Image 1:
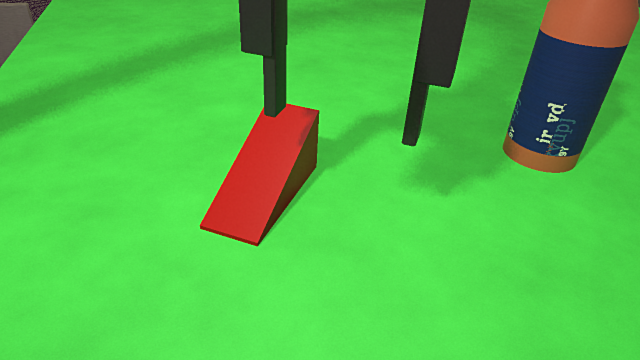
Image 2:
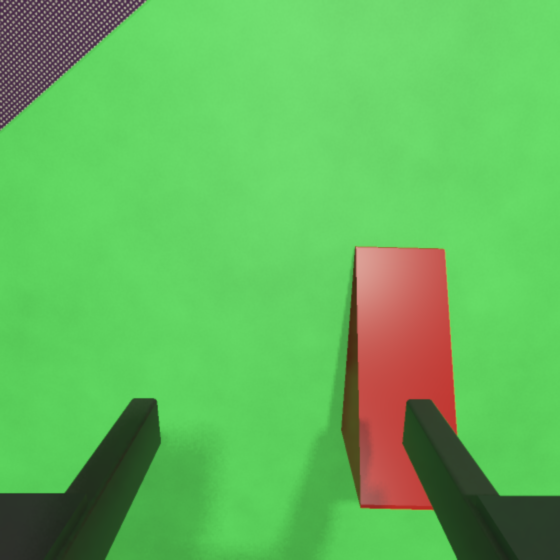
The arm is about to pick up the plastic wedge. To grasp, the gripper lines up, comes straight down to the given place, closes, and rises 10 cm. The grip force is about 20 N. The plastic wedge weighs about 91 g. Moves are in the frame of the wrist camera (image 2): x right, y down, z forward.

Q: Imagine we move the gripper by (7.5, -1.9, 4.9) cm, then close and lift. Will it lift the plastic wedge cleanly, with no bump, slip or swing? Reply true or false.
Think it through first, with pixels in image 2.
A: Open fingertips: (367, 331) and (534, 332)
Their height above the table: 1.6 cm
Way in: a finger hits the plastic wedge at (357, 352).
Answer: false

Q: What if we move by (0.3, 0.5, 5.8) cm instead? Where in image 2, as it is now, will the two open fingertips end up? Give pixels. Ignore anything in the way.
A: (208, 382) and (365, 382)

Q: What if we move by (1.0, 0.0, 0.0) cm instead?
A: (192, 419) and (435, 420)

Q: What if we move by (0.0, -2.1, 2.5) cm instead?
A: (183, 336) and (379, 336)

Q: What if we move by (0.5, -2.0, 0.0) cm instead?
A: (177, 352) and (419, 353)

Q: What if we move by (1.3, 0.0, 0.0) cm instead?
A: (202, 419) and (445, 420)

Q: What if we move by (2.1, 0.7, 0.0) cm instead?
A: (228, 442) and (471, 443)

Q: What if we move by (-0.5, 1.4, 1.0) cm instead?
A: (154, 450) and (376, 451)

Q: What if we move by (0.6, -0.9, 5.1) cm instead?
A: (211, 354) and (376, 354)
